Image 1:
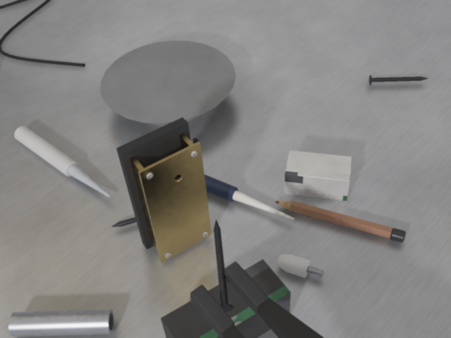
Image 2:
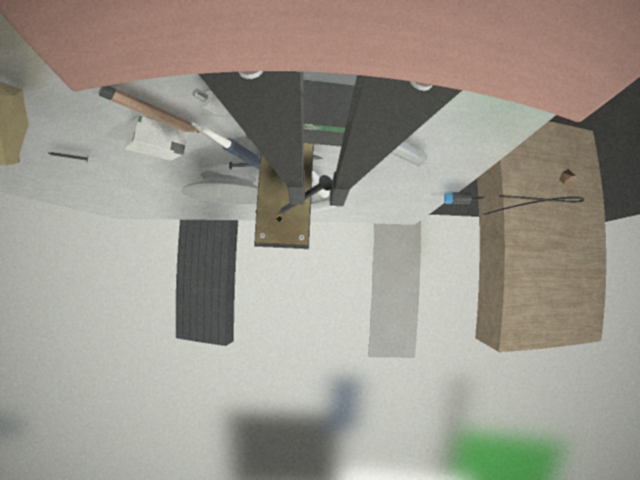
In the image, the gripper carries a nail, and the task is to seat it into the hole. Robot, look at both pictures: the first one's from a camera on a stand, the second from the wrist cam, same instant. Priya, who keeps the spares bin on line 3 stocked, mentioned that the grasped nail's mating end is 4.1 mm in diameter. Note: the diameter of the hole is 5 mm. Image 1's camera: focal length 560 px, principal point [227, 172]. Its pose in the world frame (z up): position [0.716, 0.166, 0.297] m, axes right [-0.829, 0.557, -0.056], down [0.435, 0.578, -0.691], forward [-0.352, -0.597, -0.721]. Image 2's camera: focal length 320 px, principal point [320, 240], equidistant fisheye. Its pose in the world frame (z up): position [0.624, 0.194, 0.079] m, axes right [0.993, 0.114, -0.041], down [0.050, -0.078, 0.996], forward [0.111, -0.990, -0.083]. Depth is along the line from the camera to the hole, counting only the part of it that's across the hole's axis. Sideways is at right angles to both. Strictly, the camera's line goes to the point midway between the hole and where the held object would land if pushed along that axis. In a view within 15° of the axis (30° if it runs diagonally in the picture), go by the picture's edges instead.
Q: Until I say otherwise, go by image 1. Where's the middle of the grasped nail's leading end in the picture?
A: [216, 220]
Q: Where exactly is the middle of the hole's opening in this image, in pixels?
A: [178, 178]
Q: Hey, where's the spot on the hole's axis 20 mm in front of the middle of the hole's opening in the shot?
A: [195, 197]
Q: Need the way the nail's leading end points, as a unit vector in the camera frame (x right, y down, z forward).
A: [-0.10, -0.84, 0.54]
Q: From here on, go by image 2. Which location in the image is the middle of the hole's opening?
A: [279, 218]
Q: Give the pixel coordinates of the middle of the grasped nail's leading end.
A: [279, 212]
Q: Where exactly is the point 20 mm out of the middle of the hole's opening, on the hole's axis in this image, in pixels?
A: [279, 214]
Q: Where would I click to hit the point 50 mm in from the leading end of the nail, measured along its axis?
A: [323, 184]
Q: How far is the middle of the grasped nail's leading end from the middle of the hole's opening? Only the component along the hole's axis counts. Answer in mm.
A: 44.1 mm
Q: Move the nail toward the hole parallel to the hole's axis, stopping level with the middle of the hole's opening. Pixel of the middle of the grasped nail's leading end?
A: [279, 221]
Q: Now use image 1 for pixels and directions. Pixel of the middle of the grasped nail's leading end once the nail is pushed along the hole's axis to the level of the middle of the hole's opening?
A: [177, 175]
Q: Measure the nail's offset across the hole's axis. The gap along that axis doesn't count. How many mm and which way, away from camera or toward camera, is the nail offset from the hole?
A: 2.4 mm toward the camera.
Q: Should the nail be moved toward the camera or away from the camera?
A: away from the camera
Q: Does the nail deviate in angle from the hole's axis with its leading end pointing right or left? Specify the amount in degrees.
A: right, 31°
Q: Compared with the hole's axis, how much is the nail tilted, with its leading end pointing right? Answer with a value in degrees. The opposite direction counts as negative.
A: 31
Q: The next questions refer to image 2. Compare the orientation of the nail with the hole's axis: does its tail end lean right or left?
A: right
